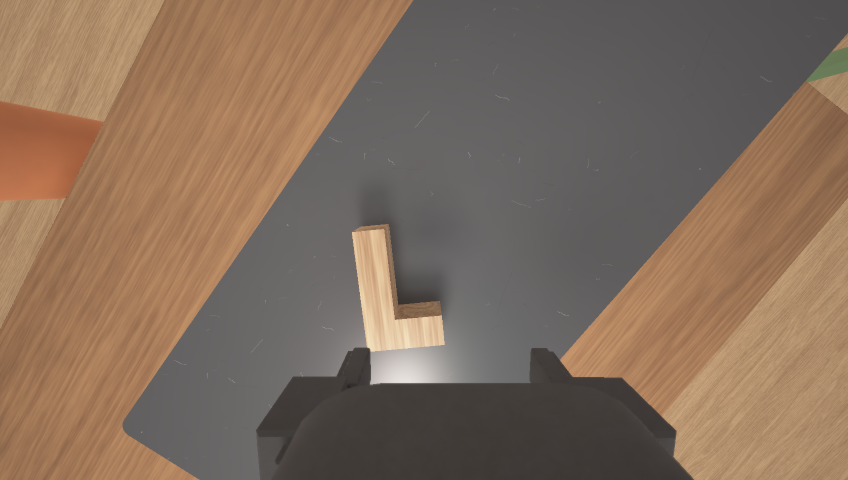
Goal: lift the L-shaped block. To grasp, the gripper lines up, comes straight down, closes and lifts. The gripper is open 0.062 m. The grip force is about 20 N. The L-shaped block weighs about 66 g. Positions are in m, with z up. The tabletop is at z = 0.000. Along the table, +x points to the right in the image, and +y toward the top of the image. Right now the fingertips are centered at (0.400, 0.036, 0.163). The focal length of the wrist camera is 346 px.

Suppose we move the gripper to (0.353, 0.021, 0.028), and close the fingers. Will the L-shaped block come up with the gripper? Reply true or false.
true
